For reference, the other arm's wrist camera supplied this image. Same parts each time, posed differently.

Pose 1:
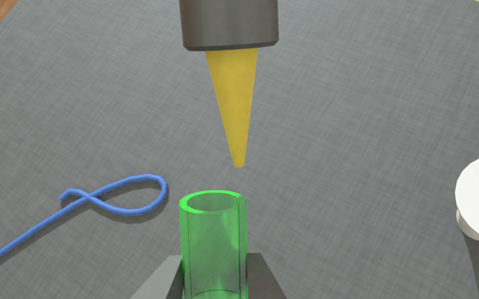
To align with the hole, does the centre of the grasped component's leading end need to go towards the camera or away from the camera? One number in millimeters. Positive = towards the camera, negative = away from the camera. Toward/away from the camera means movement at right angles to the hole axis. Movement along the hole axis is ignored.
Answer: +2.3
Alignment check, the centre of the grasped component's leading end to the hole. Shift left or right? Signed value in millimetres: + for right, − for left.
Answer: -6.2

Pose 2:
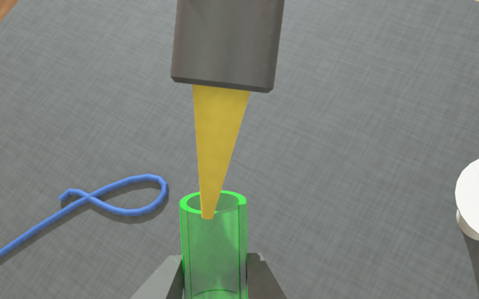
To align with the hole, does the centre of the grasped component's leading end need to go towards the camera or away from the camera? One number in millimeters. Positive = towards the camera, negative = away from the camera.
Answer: -10.2
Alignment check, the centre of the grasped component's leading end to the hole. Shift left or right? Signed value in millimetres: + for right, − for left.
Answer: +1.4

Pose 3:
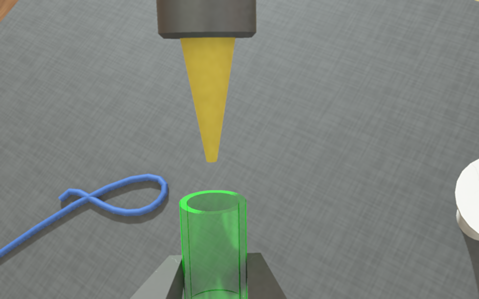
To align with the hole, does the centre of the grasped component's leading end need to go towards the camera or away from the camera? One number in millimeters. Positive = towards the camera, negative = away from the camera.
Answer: 0.0
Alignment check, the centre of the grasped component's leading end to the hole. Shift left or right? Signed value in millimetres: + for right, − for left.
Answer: 0.0

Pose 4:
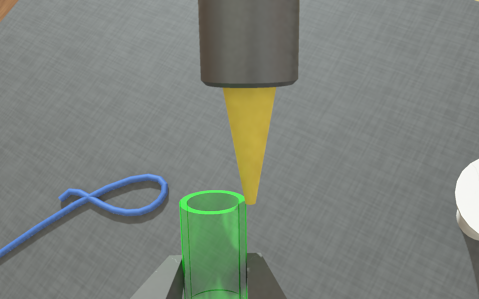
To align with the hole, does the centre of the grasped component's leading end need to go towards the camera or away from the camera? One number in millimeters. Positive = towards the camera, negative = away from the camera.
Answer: -1.9
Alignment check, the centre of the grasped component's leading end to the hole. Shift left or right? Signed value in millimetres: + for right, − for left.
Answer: -8.6

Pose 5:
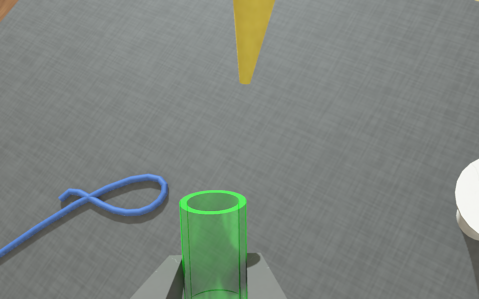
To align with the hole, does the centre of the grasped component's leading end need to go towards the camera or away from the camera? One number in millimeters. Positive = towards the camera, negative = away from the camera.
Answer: +0.5
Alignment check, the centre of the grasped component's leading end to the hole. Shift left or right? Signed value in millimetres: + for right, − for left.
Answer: -7.7

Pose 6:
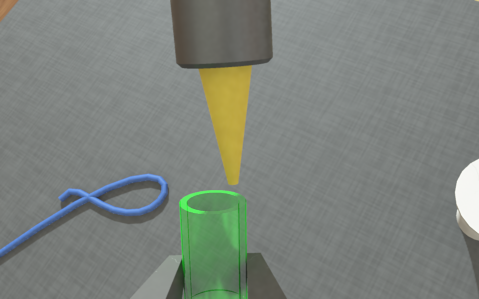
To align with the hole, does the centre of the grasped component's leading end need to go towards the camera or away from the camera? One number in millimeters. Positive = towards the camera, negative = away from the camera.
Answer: +0.1
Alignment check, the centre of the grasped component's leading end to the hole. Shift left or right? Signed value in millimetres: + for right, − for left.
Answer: -4.8

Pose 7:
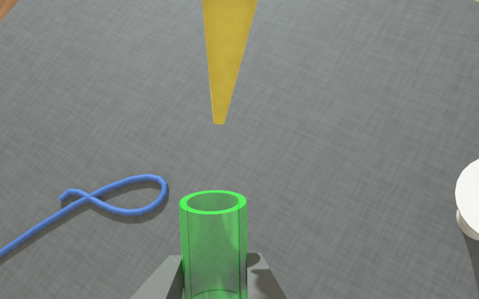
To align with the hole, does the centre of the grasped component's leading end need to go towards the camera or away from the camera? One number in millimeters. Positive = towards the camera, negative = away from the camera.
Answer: -5.0
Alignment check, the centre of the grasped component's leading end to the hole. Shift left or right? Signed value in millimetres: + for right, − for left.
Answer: -1.8

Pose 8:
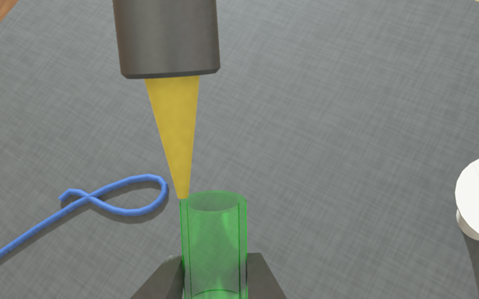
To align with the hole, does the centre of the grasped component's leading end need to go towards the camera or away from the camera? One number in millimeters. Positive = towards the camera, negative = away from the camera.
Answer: -2.3
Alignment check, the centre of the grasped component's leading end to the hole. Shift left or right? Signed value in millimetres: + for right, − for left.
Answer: +6.7
